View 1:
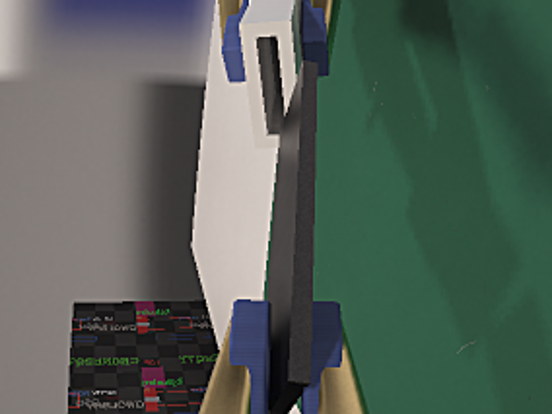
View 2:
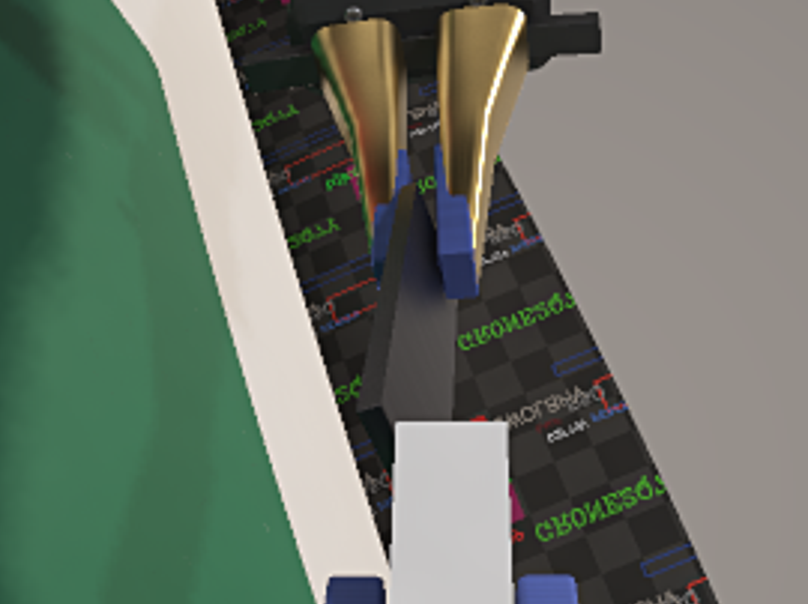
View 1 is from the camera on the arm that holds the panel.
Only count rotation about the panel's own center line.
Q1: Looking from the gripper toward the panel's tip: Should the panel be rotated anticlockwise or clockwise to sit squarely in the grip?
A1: Anticlockwise
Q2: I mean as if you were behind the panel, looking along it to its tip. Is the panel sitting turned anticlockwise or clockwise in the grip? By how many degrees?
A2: Clockwise, 12°
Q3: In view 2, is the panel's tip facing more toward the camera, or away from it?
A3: Toward
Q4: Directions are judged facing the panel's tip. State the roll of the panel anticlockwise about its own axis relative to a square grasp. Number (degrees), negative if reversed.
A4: 12
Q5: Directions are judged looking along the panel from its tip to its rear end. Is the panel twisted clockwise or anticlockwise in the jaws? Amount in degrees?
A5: Anticlockwise, 12°
